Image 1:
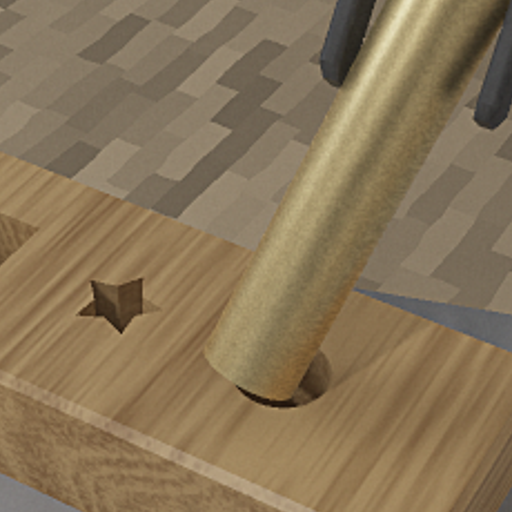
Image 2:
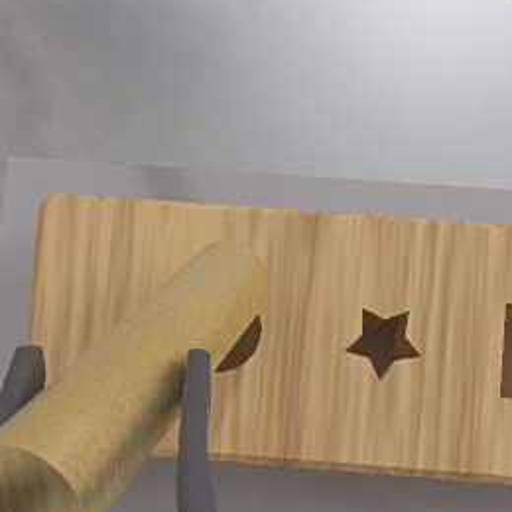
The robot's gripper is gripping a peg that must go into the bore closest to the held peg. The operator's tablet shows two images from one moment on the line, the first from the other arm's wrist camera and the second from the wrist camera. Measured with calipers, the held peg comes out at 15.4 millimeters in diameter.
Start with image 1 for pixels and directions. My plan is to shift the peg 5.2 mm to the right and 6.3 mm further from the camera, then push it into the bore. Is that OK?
Not yet. Tilt the peg's upper end 25° to the left and 23° nearer to the camera, pivoting on its tip. Then make that move, and push it straight in.

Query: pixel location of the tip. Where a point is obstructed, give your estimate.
(248,371)

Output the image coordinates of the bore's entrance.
(281,371)

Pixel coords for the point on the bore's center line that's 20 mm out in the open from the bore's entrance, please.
(287,275)

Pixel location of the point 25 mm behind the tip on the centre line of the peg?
(325,229)

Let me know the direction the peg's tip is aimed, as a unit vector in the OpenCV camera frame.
[-0.46, 0.78, 0.44]

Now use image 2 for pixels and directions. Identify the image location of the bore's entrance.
(218,329)

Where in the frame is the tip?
(229,281)

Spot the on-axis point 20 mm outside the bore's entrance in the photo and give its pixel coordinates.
(211,310)

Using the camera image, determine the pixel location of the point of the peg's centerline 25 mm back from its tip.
(184,329)

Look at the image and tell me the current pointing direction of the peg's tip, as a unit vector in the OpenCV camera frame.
[0.28, -0.43, 0.86]

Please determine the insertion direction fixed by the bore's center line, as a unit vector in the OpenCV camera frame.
[0.04, 0.06, 1.00]

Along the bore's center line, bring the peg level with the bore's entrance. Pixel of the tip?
(230,288)

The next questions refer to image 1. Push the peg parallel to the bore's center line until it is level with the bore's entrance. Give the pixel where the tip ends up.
(247,398)
